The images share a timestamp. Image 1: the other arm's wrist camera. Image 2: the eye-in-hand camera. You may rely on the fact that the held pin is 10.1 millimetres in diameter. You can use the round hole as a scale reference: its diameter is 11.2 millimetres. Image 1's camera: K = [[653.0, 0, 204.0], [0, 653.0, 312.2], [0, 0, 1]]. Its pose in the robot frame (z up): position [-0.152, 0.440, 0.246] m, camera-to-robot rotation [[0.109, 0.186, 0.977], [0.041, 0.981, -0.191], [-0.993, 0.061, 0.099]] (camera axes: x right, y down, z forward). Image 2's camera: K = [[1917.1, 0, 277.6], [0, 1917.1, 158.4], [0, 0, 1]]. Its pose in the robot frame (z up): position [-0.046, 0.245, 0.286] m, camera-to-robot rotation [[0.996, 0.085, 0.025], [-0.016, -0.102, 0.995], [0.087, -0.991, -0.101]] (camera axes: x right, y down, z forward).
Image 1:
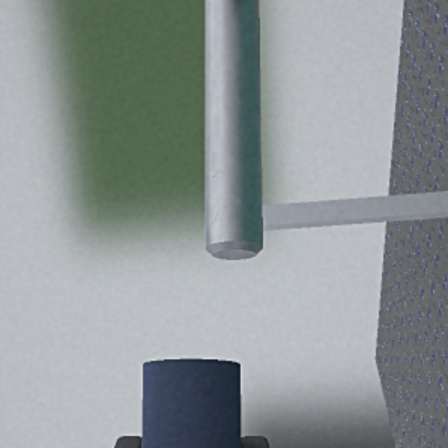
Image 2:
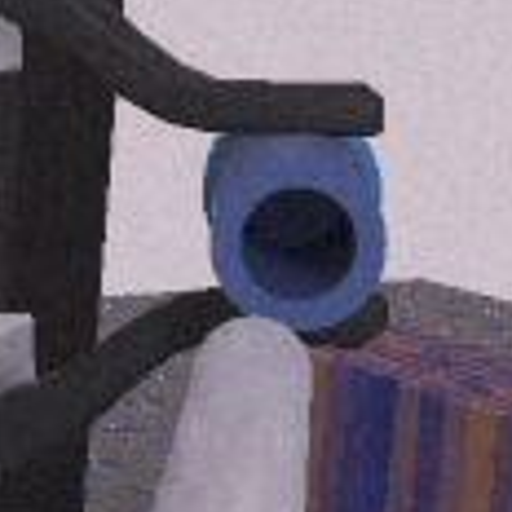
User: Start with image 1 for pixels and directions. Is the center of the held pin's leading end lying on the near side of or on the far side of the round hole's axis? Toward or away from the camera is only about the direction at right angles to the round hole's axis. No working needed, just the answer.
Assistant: near side
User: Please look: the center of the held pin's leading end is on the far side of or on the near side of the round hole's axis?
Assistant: near side
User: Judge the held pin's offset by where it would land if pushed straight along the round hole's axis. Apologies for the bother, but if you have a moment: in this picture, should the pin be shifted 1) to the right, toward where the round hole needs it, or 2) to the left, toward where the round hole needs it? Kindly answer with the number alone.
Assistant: 2
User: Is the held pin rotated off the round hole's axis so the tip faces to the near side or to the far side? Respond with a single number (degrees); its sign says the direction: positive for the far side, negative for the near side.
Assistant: 2.3
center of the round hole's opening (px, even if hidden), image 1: (191, 364)
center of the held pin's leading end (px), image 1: (234, 254)
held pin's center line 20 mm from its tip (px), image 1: (233, 145)
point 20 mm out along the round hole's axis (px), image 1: (192, 254)
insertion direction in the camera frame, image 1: [0.00, 0.98, -0.19]
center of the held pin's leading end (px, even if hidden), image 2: (253, 369)
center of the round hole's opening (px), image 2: (298, 244)
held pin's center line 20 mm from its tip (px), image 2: (242, 435)
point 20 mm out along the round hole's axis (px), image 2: (303, 288)
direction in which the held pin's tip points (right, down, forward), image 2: [0.03, -0.14, 0.99]
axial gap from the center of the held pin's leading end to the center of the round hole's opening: 18.7 mm
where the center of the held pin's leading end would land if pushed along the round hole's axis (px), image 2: (253, 321)
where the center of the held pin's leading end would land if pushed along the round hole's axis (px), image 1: (235, 361)
